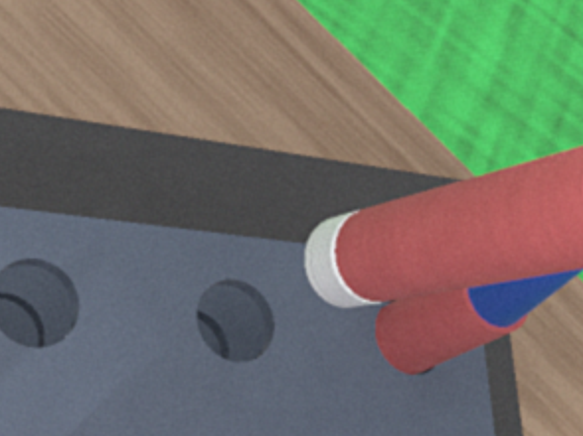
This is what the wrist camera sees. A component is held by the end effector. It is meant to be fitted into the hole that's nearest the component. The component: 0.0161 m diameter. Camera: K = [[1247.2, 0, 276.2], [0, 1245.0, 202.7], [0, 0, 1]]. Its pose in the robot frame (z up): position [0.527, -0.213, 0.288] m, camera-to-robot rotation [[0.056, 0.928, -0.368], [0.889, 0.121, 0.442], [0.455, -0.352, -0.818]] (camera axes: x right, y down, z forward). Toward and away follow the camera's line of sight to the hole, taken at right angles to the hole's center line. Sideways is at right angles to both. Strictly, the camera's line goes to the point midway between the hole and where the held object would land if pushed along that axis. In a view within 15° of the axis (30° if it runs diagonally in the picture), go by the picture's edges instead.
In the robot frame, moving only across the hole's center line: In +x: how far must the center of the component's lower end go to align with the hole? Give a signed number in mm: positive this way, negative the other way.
0.1
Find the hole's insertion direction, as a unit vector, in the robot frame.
[0.00, 0.00, -1.00]
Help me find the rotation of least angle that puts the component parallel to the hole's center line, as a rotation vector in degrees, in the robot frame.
[1, -11, 0]
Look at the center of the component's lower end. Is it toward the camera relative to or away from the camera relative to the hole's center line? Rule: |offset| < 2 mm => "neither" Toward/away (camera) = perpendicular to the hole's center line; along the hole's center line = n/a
Away
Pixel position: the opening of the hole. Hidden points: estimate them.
(235, 320)
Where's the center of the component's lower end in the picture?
(341, 262)
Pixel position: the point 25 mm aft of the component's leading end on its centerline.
(423, 244)
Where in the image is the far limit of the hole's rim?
(266, 300)
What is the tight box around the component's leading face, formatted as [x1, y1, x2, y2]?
[307, 223, 374, 302]
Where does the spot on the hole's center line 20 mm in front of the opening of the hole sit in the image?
(281, 291)
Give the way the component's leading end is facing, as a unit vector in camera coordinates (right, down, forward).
[-0.48, 0.16, 0.86]
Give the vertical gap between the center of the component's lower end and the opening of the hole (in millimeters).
37.5
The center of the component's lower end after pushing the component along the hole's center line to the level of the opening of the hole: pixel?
(248, 320)
